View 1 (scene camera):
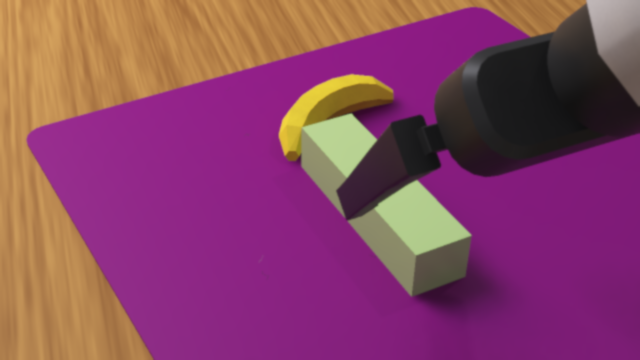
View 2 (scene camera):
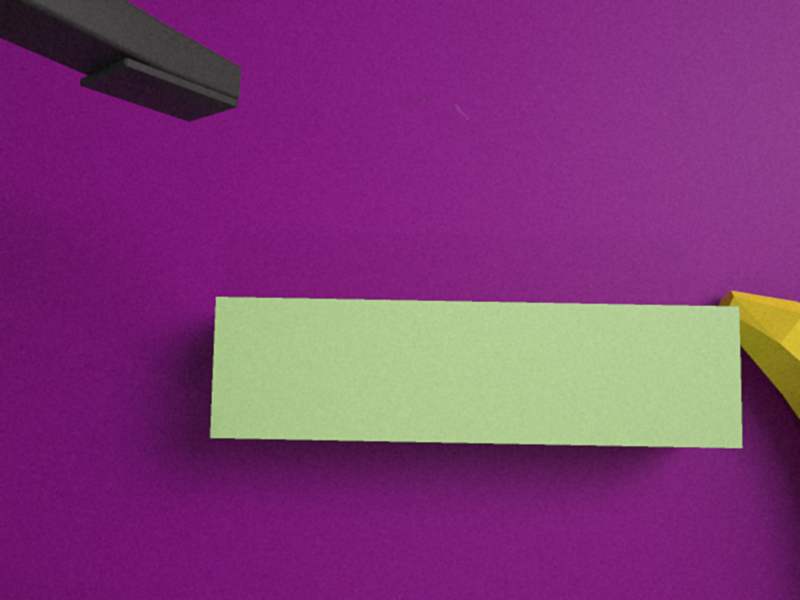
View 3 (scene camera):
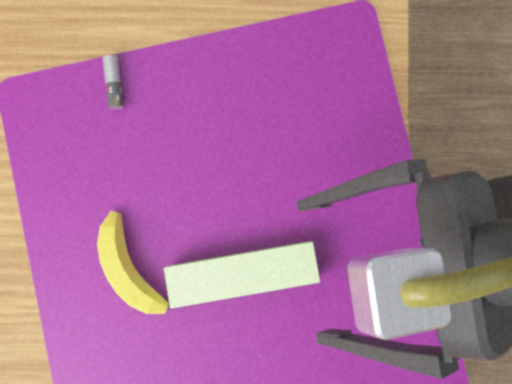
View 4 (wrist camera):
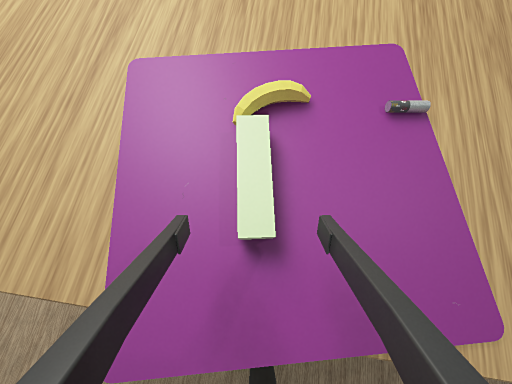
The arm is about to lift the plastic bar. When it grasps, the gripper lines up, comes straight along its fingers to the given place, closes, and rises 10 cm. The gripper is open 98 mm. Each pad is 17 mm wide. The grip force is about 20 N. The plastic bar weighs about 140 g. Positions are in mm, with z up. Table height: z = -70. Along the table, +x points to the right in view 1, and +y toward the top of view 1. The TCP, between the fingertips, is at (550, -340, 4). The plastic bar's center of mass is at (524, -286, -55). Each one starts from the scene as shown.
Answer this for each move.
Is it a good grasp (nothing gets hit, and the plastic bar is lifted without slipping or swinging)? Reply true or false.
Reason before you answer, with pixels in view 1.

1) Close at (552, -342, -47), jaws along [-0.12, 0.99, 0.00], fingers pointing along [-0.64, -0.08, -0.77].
Open fingertips: (417, 196) and (456, 315)
Their height above the table: 23 mm
Way in: a finger hits the plastic bar at (420, 185).
Answer: false

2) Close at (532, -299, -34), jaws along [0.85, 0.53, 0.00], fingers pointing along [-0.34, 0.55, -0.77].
Open fingertips: (323, 212) and (461, 159)
Their height above the table: 36 mm
Way in: clear.
The fingers overlap it by 1 mm from their tips.
They meet a corner or a slope.
That's too steep for friction to hold.
Answer: false
